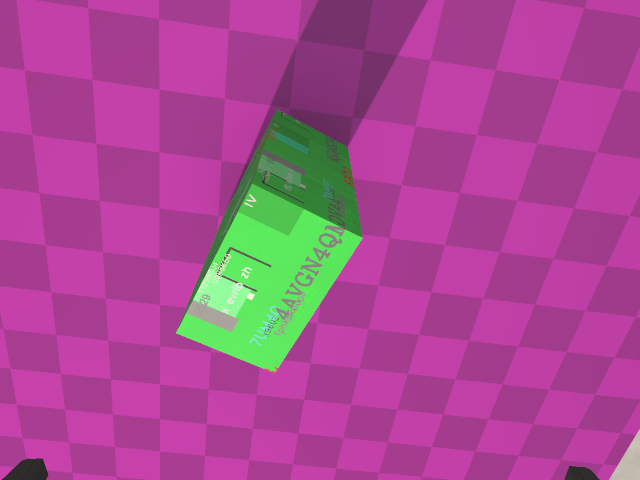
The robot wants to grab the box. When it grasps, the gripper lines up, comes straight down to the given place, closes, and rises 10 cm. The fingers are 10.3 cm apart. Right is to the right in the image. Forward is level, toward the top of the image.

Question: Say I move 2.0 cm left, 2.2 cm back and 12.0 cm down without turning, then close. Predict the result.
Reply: It's held firmly, and lifts cleanly.
